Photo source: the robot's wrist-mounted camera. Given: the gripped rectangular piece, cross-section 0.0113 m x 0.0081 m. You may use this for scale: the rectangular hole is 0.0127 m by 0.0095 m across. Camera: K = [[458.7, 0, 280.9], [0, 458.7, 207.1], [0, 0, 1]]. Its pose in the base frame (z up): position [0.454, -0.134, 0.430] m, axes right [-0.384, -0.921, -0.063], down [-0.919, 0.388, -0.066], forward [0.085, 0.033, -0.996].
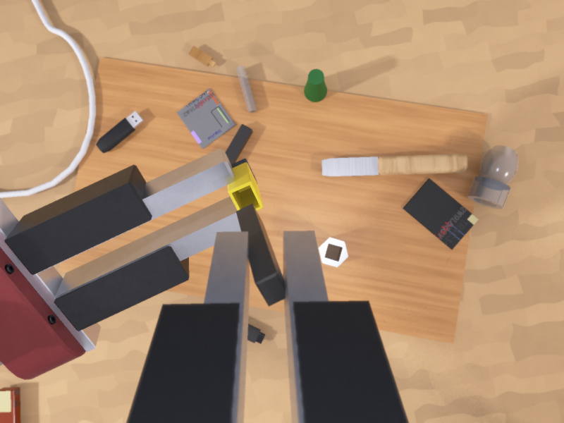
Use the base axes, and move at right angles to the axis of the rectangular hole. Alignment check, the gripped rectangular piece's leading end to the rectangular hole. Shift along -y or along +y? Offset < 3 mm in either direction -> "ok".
ok
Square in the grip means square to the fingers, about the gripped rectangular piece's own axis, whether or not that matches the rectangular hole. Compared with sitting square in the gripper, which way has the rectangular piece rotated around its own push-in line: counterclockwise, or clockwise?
It has rotated counterclockwise, by 24 degrees.
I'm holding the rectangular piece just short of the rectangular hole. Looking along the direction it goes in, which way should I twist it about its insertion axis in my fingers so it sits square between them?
Clockwise
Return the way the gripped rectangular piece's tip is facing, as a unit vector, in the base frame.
[0.54, 0.05, -0.84]
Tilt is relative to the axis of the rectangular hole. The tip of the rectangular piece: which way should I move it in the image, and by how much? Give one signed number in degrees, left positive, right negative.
-3°
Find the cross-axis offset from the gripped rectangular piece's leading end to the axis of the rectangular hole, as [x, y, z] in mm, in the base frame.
[-0.2, 0.2, -0.1]
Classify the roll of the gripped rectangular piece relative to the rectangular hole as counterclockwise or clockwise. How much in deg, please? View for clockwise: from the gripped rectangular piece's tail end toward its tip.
2° counterclockwise
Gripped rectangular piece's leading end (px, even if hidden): (249, 216)
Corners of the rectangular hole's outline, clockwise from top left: (231, 193), (249, 185), (260, 206), (242, 214)
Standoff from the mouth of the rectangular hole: 19.6 mm
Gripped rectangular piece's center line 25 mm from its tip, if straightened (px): (254, 243)
